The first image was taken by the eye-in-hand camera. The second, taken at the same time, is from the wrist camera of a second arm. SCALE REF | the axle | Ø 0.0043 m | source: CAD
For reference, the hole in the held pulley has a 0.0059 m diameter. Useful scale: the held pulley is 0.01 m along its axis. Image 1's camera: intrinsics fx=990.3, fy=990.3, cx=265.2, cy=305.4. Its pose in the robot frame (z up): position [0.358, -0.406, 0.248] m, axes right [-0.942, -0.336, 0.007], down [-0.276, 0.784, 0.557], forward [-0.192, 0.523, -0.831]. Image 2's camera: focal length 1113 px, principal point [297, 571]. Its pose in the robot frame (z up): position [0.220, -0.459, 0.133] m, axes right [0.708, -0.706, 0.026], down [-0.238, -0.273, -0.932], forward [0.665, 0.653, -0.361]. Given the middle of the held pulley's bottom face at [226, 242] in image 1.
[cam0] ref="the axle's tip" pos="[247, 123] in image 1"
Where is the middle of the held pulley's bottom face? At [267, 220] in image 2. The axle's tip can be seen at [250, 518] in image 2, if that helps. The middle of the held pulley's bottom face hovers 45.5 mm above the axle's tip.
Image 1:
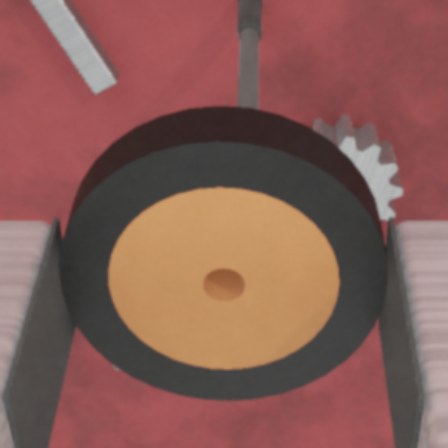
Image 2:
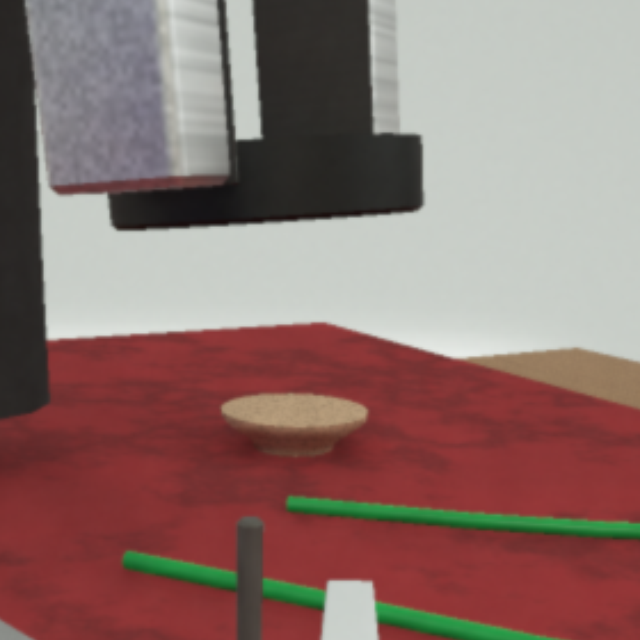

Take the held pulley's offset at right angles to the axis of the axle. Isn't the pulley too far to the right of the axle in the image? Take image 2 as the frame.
Yes
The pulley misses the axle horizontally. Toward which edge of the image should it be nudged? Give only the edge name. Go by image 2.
left
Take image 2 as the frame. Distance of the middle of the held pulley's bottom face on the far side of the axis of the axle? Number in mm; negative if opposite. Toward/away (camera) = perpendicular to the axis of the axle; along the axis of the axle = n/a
2.0
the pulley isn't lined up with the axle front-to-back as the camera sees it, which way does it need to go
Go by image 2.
forward, toward the camera
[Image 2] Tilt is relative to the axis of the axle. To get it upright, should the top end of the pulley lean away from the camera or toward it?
toward
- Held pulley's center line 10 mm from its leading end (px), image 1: [224, 284]
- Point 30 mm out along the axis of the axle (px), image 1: [246, 198]
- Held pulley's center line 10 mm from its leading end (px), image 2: [262, 148]
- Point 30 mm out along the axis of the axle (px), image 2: [252, 329]
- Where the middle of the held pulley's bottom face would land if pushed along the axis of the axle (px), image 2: [263, 515]
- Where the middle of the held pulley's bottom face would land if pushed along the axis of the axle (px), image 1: [232, 118]
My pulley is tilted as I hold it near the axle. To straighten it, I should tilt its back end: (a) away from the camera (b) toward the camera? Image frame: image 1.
b
